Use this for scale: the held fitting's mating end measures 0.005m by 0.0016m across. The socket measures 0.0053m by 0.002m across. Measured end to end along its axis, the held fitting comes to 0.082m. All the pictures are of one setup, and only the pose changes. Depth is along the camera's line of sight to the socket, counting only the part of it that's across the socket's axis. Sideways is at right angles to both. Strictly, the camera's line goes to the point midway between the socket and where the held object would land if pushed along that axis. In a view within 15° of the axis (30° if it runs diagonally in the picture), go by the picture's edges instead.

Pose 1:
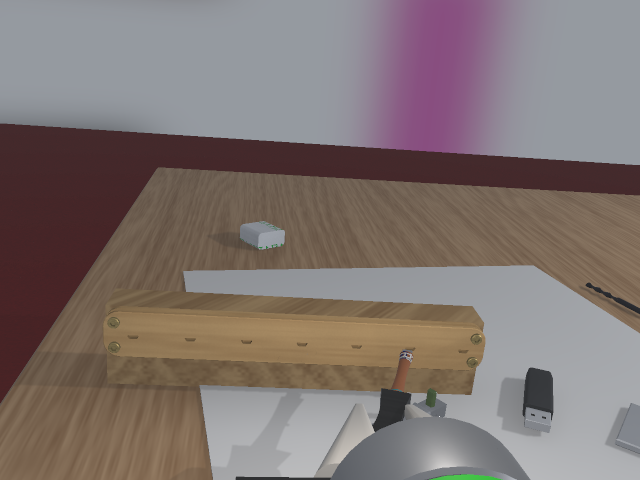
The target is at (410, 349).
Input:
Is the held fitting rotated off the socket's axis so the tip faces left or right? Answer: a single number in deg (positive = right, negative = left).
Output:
15

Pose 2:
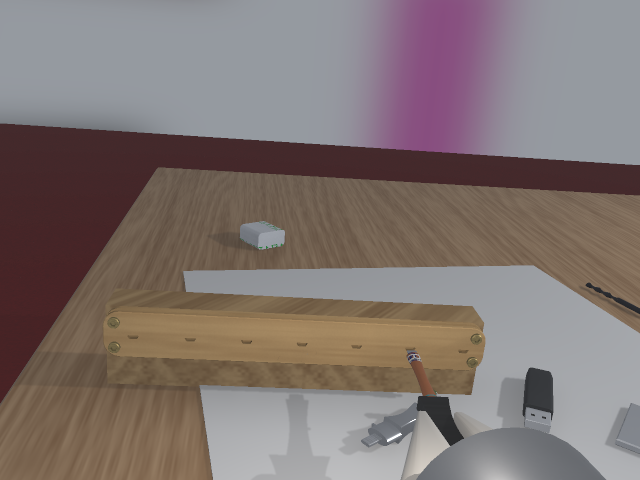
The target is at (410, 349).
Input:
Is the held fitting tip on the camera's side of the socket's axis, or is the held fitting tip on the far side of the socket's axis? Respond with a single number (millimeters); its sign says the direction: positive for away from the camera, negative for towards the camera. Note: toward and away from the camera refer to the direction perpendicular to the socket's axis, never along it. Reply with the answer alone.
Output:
0
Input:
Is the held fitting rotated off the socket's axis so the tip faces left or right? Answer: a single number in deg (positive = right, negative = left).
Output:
0

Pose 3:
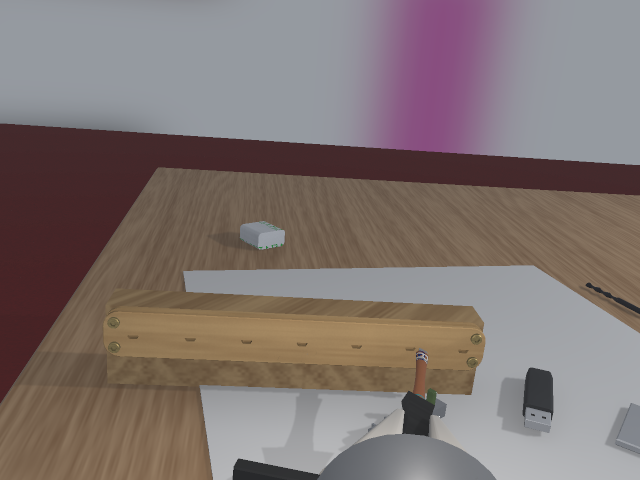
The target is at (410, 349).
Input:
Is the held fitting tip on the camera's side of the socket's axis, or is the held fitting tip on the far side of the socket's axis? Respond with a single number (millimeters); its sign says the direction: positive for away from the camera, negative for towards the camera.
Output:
3
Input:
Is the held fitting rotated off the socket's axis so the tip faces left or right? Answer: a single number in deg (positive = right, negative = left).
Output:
14

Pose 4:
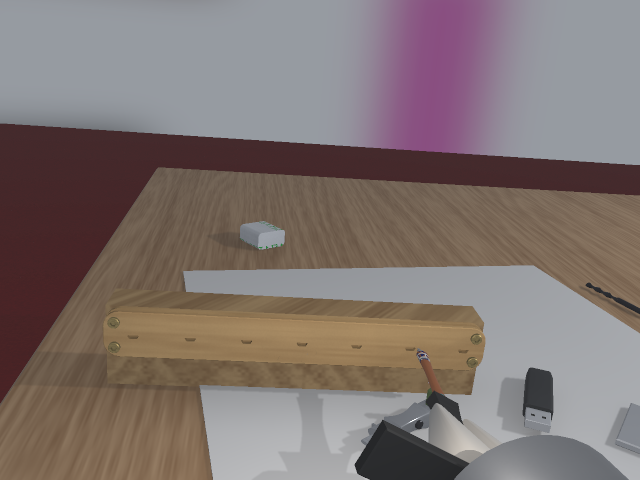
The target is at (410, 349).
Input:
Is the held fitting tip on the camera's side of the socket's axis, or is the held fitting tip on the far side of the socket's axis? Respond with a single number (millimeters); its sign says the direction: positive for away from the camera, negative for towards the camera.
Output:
3
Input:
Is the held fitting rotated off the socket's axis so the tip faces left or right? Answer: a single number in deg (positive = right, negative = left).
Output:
1

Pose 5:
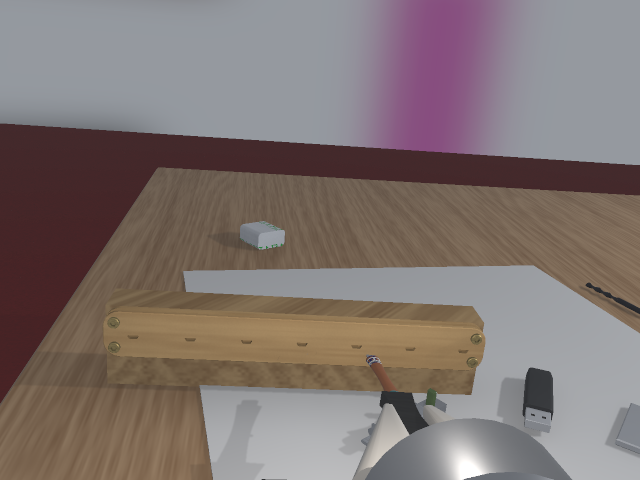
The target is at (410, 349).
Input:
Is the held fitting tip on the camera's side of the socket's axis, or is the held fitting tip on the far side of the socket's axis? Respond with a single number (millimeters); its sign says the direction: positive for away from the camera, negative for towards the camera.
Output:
-9
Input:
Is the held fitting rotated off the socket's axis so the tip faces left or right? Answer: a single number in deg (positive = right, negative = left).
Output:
-7

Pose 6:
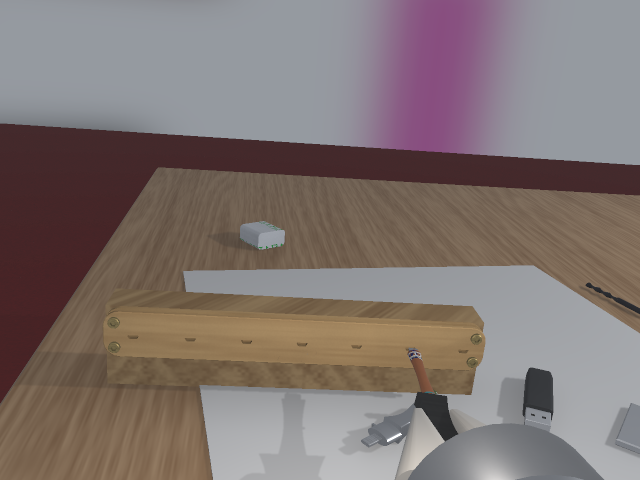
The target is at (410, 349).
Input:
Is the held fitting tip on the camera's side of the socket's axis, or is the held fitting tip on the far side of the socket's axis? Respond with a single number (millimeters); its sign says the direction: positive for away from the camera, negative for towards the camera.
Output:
-1
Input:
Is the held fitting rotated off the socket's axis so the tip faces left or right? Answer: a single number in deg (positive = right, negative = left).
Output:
2
